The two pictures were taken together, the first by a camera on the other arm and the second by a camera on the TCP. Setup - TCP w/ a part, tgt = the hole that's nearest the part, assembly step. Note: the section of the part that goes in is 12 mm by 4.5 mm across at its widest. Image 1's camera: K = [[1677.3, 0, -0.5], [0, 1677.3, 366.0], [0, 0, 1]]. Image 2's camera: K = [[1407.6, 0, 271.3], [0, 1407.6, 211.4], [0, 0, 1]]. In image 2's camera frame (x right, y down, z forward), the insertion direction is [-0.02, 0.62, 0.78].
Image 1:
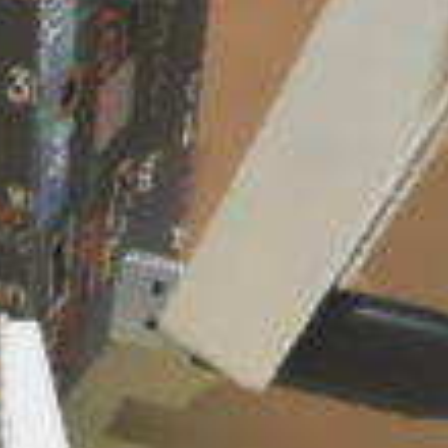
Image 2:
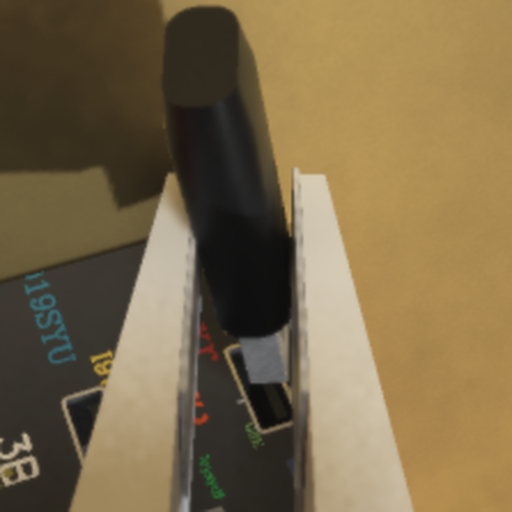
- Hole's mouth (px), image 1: (59, 271)
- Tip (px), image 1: (118, 293)
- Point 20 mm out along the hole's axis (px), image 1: (189, 311)
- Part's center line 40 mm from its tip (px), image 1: (404, 359)
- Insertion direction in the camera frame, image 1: [-0.89, -0.29, 0.36]
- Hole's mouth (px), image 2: (261, 384)
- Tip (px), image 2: (269, 339)
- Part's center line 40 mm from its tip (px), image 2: (216, 120)
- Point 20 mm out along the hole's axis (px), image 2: (264, 290)
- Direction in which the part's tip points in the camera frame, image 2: [0.12, 0.59, 0.79]
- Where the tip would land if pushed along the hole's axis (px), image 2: (267, 382)
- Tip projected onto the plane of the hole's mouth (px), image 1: (57, 274)

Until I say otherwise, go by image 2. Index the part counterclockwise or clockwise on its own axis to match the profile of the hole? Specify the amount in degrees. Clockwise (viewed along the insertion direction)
Counterclockwise, 21°

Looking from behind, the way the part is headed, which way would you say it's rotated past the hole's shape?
Clockwise.

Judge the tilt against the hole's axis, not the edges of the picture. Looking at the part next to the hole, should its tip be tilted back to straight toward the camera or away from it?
Its tip should be tilted back toward the camera.

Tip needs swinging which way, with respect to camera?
Toward the camera.

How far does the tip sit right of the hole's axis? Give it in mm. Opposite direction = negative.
0.7

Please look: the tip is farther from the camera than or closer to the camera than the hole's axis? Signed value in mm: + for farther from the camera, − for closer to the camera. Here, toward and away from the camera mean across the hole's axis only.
0.3

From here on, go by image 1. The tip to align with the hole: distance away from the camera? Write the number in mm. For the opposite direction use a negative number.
0.6
